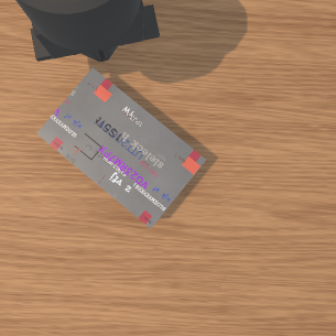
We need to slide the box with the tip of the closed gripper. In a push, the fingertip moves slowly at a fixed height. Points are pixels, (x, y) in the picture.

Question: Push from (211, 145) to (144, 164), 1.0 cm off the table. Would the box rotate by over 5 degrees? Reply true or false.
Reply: true
